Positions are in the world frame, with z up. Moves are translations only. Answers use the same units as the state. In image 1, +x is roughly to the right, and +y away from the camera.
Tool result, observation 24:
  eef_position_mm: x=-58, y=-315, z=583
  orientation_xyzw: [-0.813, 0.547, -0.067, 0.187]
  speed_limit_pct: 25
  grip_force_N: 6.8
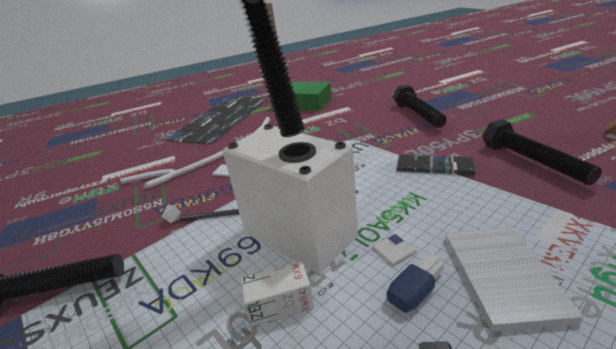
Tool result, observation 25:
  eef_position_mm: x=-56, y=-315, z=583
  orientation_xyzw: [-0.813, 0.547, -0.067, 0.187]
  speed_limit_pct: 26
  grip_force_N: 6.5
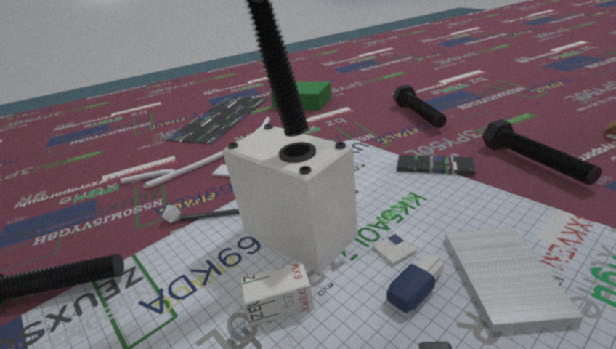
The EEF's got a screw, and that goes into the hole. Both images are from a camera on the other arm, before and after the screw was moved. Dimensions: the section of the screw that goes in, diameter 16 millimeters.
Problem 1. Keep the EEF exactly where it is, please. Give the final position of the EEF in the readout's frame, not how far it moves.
x=-56, y=-315, z=583
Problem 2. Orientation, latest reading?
[-0.813, 0.547, -0.067, 0.187]
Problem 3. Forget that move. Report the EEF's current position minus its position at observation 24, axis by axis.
x=2, y=0, z=0
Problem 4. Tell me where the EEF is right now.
x=-56, y=-315, z=583
